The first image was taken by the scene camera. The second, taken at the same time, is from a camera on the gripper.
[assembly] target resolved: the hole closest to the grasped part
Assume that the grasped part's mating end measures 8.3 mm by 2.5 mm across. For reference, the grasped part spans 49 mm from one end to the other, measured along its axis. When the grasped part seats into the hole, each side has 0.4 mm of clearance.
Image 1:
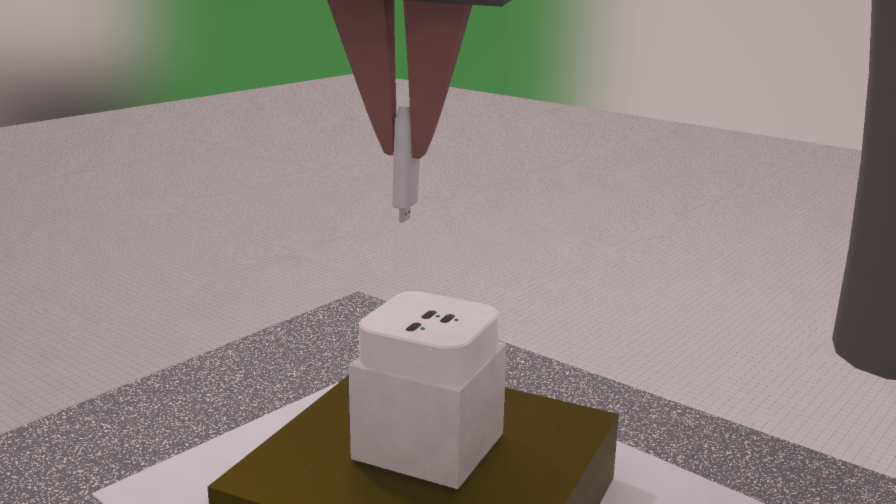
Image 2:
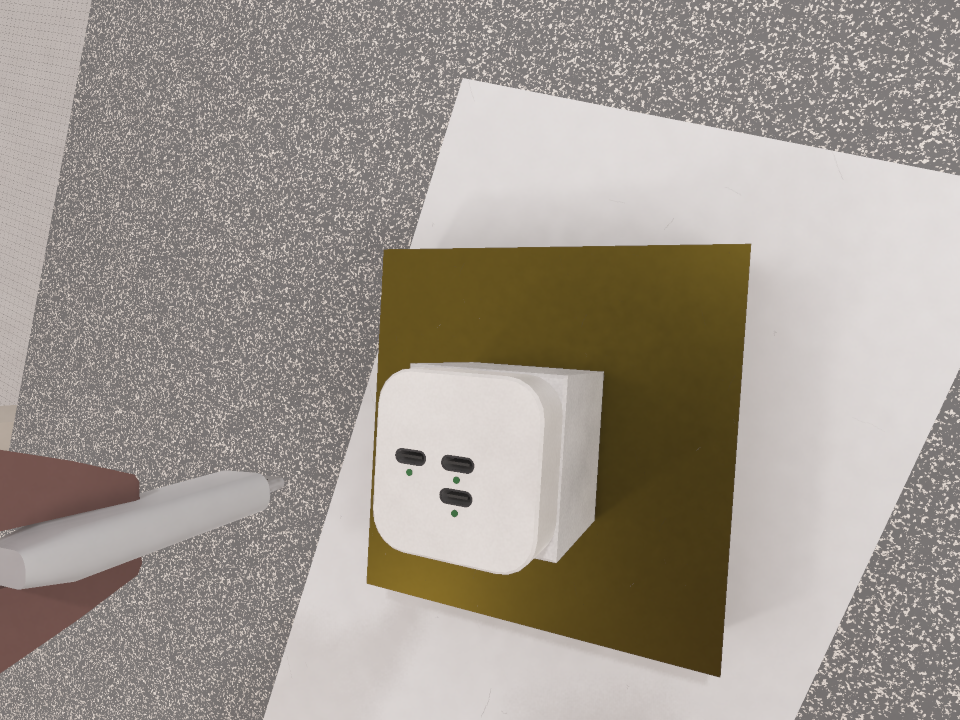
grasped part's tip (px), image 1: (404, 220)
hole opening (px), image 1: (413, 327)
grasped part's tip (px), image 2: (270, 481)
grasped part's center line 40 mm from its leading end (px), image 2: (72, 545)
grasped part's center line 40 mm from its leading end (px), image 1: (408, 126)
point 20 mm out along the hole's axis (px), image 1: (413, 284)
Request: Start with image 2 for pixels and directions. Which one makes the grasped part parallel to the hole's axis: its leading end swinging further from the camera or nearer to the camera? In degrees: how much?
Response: further, 1 deg
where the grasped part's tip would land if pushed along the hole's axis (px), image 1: (404, 329)
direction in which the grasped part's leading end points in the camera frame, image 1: [-0.06, 0.93, 0.35]
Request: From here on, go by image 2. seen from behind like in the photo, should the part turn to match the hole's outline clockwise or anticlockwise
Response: clockwise
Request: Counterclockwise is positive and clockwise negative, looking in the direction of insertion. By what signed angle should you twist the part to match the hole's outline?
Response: -5°
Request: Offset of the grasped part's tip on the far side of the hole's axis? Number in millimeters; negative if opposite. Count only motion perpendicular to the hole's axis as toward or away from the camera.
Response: 3.3
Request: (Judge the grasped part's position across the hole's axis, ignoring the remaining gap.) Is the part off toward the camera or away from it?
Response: away
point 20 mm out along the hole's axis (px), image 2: (370, 469)
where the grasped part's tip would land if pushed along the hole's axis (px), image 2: (397, 447)
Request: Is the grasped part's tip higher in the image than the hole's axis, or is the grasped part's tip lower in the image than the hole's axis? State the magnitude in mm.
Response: higher, 3.6 mm
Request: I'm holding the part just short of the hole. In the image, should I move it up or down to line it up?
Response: down
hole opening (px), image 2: (410, 456)
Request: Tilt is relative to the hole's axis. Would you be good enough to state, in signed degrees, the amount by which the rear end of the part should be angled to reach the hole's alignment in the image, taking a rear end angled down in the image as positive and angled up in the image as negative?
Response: -2°
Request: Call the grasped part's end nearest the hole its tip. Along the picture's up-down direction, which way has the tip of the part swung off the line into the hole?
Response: Upward
